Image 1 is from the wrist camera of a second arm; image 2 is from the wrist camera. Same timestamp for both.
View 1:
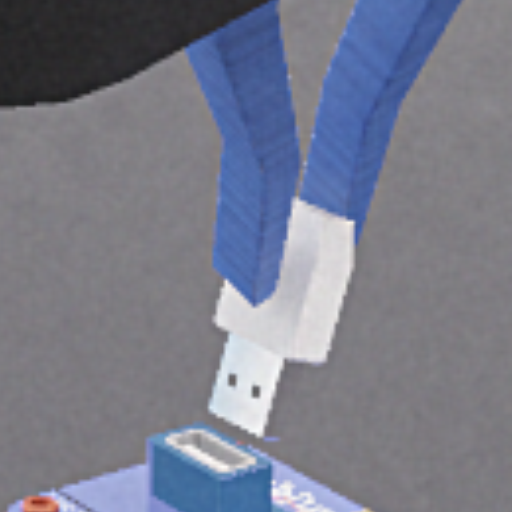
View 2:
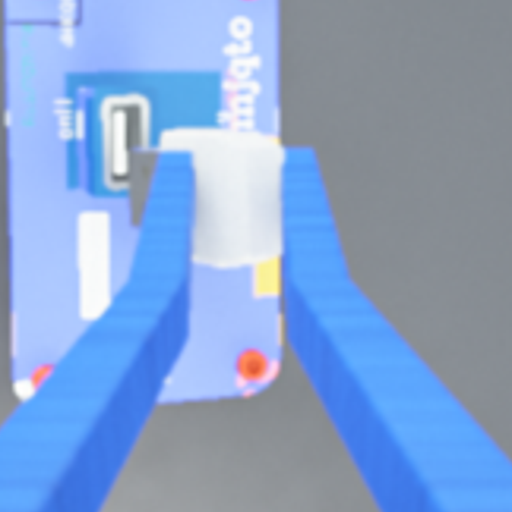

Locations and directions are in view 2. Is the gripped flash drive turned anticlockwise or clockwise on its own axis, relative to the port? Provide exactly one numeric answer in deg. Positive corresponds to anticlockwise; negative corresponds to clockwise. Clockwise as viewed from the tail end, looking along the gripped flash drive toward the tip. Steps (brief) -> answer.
Across its tip, its midline runs from (140, 148) to (141, 226)
Matched to the port, that would run from (140, 148) to (141, 226)
So it's rolled about 0°
=> 0
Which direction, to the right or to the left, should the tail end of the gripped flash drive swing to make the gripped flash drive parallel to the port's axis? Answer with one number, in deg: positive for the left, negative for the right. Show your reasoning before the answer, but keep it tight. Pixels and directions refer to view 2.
Tip at (140, 187)
30 mm back along its center line: (256, 200)
If it were straight, that would be at (188, 206)
The difference has a component of 71.6 px to the right
At about 7.69 px/mm, that's 71.6 / 7.69 = 9.3 mm
Its tail end leans asin(9.3 / 30) = 18° that way, so its tip points to the left
=> 18
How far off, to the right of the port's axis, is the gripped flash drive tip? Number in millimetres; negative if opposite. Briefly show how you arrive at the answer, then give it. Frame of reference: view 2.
Tip at (140, 187), port at (126, 142)
Gap along the axis ≈ 6.1 mm
Pushed straight in, it lands at (133, 184)
Its miss has a component of 6.6 px to the right
Scale that way ≈ 6.27 px/mm
Offset = 6.6 / 6.27 = 1.1 mm
=> 1.1
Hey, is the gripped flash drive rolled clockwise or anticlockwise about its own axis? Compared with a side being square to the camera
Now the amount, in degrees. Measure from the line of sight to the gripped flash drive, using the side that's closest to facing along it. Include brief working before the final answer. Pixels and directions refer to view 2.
Across its tip, its midline runs from (140, 148) to (141, 226)
Square to the camera, that would run from (145, 148) to (136, 226)
So it's rolled about 9° anticlockwise
=> anticlockwise, 9 deg
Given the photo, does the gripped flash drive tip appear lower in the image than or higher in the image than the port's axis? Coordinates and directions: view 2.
lower
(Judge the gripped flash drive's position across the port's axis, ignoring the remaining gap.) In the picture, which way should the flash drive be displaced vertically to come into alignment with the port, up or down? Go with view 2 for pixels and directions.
Up
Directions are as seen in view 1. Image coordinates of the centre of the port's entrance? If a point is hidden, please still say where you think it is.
(210, 450)
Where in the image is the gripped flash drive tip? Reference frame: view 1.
(244, 425)
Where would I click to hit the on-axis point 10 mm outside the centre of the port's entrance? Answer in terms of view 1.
(211, 386)
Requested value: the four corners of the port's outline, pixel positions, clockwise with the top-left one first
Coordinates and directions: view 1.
(169, 439), (197, 431), (250, 461), (223, 469)
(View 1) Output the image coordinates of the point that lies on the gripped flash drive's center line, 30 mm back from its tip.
(303, 219)
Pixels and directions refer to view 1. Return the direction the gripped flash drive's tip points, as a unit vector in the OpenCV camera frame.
[-0.27, 0.91, 0.32]
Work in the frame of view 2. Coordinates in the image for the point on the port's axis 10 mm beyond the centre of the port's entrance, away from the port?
(138, 145)
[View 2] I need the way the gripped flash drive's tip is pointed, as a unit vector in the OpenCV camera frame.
[-0.55, -0.03, 0.84]
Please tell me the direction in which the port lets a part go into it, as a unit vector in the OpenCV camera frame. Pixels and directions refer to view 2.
[-0.26, -0.04, 0.96]
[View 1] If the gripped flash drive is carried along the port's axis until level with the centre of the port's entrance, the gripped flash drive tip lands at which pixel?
(243, 464)
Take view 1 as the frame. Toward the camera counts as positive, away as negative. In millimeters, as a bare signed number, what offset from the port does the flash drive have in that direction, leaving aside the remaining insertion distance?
4.5
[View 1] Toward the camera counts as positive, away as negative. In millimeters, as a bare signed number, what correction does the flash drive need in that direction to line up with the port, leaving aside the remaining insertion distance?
-4.5
